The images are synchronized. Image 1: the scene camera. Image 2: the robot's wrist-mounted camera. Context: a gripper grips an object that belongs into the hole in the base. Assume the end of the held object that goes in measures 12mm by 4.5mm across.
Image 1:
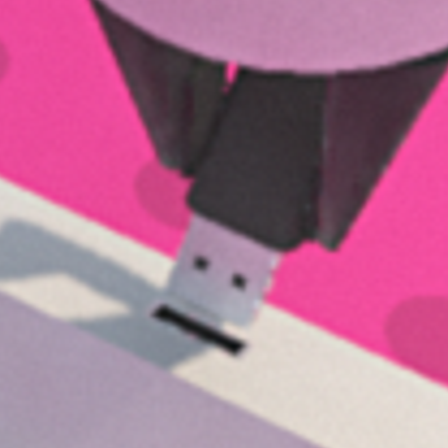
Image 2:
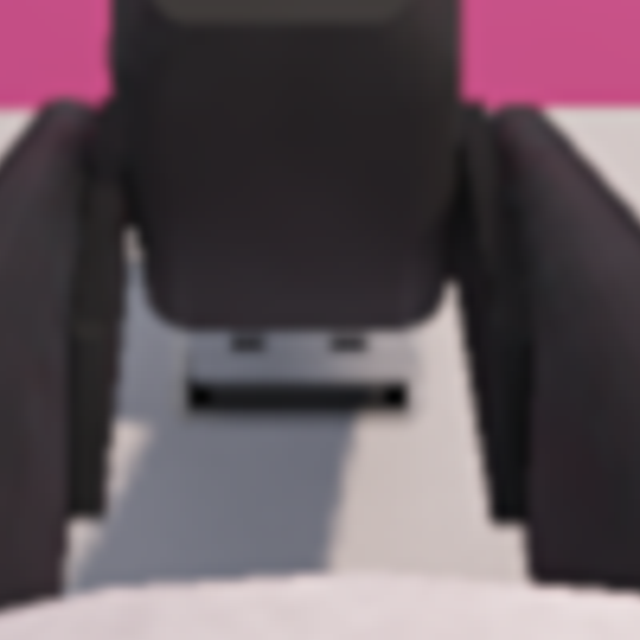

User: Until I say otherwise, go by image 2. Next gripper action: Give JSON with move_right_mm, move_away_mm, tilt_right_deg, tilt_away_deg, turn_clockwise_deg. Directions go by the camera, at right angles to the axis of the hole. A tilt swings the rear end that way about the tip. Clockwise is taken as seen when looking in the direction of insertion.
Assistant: {"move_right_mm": -0.2, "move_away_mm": -0.1, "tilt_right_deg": 0, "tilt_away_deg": 0, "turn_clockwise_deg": 0}
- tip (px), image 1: (210, 305)
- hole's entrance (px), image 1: (198, 329)
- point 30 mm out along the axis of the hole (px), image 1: (282, 119)
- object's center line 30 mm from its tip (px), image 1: (297, 93)
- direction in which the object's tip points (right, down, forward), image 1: [-0.24, 0.80, 0.55]
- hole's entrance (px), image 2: (298, 370)
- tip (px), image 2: (300, 343)
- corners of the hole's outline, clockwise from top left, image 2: (187, 328), (409, 328), (411, 412), (184, 413)
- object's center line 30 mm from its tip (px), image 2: (288, 101)
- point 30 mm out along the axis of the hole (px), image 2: (283, 138)
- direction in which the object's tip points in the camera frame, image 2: [0.03, 0.49, 0.87]
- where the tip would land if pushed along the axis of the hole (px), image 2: (301, 368)
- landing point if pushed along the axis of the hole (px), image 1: (200, 330)
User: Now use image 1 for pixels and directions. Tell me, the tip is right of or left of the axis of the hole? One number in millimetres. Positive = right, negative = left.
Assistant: 0
